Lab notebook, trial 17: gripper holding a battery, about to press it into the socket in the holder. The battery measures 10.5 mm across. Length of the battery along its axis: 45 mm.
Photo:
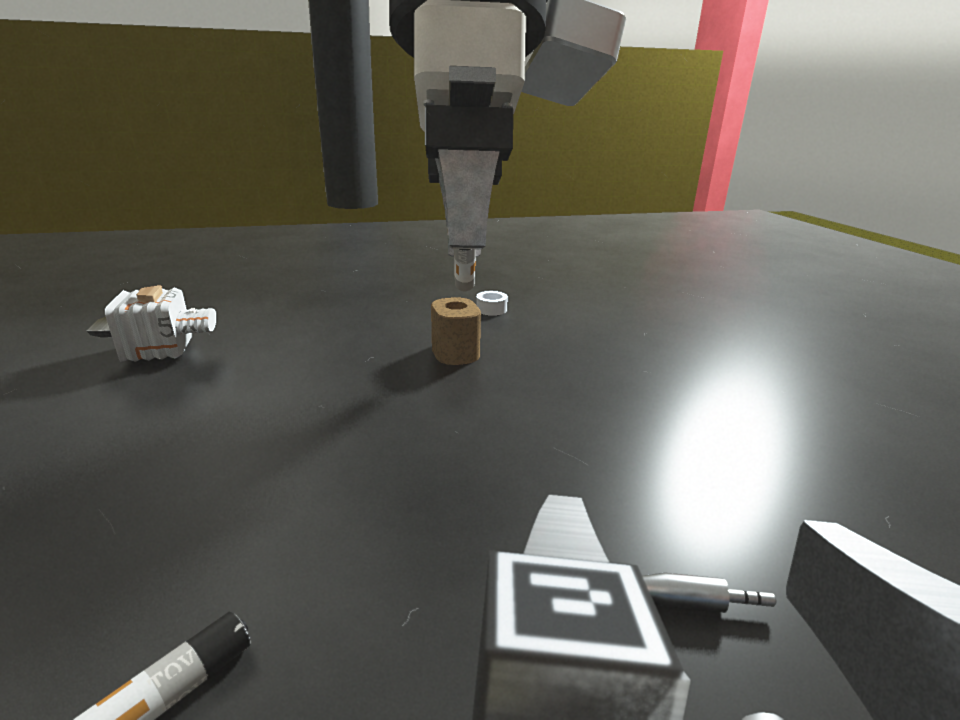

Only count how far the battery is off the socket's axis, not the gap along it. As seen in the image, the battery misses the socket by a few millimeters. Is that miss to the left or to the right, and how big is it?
To the right, 5 mm
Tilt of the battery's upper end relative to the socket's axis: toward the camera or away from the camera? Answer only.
toward
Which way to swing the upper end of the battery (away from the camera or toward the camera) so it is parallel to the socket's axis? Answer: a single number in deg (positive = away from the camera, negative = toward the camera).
35
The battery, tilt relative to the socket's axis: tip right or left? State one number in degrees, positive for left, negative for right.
0
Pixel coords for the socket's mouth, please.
[455, 305]
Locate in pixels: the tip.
[464, 283]
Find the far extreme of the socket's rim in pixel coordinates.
[456, 301]
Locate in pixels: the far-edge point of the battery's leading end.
[464, 276]
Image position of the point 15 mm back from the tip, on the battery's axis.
[464, 265]
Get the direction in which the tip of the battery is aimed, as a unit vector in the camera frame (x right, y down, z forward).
[-0.03, 0.48, 0.88]
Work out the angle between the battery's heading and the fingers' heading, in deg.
57
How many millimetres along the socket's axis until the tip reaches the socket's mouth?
14 mm
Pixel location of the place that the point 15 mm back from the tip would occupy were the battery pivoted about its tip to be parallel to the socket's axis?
[464, 255]
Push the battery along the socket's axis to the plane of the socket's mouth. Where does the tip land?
[464, 308]
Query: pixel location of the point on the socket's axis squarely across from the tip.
[455, 280]
